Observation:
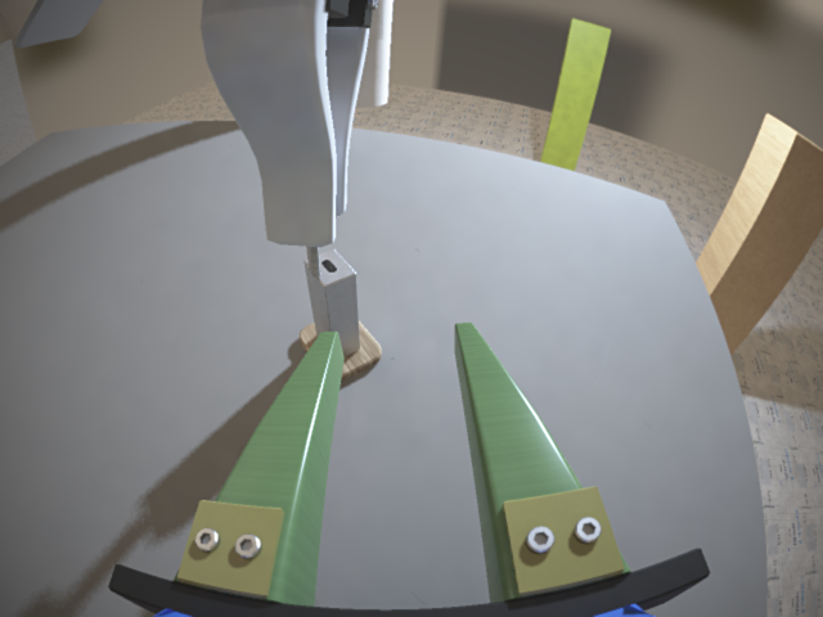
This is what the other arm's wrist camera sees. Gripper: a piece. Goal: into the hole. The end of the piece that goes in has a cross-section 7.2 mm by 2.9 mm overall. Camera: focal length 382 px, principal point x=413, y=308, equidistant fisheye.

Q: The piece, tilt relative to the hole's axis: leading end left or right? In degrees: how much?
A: left, 2°
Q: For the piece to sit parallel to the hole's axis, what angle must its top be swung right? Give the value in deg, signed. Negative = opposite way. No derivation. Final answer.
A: -2
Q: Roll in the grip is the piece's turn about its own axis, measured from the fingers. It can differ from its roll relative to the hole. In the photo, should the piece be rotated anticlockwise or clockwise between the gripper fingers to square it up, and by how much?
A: It should be rotated 29° clockwise between the fingers.
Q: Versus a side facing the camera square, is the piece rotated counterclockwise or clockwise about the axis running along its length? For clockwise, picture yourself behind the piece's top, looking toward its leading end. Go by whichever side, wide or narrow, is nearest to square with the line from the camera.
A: counterclockwise
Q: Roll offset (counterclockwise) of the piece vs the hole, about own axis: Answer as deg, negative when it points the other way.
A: -9
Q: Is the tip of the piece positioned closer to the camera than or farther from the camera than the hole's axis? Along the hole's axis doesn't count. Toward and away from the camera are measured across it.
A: closer
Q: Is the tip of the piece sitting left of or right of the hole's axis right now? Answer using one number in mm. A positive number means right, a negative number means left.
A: -5.1
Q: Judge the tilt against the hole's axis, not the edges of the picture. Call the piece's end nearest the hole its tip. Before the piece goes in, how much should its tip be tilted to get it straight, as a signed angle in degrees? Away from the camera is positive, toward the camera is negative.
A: -11°
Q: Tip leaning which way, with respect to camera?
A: Away from the camera.
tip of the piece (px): x=314, y=269
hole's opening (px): x=329, y=266
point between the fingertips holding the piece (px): x=309, y=227
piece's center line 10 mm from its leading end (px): x=312, y=249
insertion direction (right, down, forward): [-0.07, 0.70, 0.71]
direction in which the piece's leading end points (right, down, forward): [-0.14, 0.56, 0.82]
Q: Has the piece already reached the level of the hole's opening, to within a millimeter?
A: yes
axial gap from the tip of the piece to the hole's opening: 0.8 mm
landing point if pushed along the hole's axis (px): x=314, y=271
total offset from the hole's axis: 5.5 mm
